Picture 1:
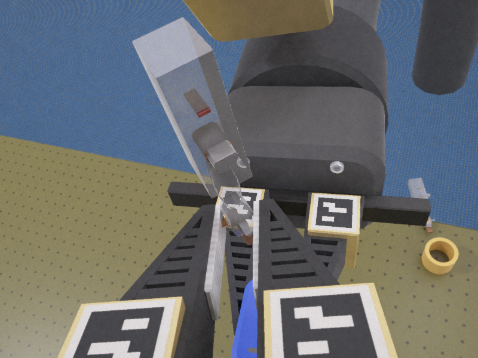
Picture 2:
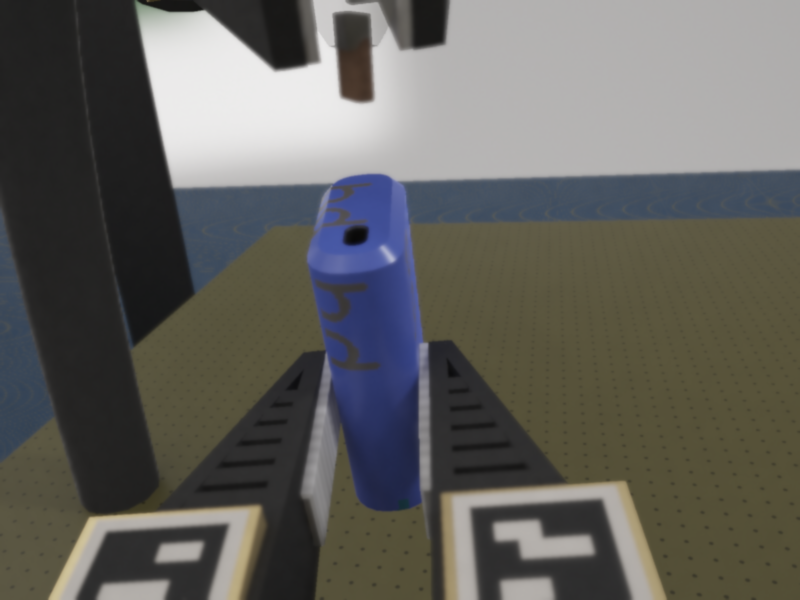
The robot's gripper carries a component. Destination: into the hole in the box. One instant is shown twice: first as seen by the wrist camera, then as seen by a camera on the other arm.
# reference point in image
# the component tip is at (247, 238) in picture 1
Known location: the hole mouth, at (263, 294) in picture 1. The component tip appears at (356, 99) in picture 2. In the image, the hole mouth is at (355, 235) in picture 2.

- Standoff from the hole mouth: 18.4 mm
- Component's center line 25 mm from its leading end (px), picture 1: (223, 178)
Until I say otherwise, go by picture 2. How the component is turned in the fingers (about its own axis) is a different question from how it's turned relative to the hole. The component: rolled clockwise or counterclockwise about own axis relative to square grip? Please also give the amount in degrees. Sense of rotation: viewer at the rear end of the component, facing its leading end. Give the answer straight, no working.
26° counterclockwise
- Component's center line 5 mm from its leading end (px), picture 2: (353, 47)
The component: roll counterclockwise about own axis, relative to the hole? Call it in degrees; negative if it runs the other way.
38
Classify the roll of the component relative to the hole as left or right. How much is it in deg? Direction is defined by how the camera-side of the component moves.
38° right
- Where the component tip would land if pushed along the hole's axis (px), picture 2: (379, 257)
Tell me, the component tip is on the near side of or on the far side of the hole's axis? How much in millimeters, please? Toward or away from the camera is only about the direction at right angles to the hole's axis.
6.5 mm to the near side
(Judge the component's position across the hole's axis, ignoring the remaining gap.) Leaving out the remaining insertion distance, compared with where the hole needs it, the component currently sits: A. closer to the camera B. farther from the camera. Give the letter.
A
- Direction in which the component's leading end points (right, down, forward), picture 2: [0.04, 0.88, 0.48]
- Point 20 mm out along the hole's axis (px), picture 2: (329, 70)
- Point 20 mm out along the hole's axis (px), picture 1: (255, 256)
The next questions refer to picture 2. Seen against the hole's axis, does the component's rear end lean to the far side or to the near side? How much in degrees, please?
3° to the far side
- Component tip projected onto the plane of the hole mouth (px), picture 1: (255, 273)
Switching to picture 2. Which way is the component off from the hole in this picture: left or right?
right
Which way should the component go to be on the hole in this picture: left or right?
left
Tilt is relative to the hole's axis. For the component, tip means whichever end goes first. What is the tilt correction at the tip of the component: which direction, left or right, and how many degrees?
Right, 5°
